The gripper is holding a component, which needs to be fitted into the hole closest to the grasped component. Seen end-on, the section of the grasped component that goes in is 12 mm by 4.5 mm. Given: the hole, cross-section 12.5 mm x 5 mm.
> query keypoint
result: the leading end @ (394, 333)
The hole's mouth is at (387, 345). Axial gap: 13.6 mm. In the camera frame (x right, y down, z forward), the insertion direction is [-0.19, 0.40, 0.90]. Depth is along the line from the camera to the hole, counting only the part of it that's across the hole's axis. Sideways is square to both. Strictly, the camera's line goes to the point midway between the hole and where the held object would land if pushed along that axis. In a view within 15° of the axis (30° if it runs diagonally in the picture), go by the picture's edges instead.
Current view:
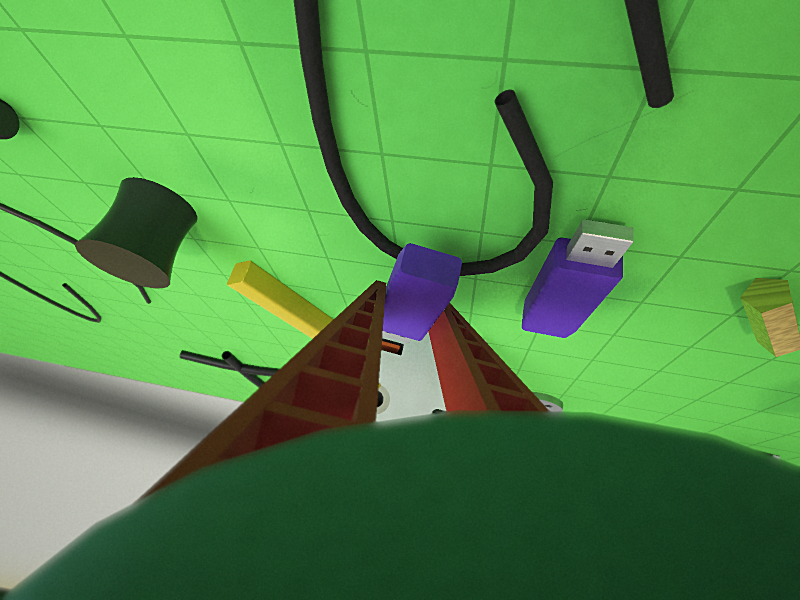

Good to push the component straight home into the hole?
Yes. It's lined up and straight, so guide it straight in.
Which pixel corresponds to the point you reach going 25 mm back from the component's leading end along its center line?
(408, 307)
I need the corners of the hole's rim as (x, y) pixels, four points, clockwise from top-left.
(373, 335), (404, 344), (401, 355), (370, 347)
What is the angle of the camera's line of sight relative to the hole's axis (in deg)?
21
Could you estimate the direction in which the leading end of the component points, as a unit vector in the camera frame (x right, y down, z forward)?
[-0.20, 0.40, 0.89]
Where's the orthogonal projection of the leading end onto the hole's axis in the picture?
(393, 334)
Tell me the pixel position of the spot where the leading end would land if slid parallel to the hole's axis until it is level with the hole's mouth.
(388, 345)
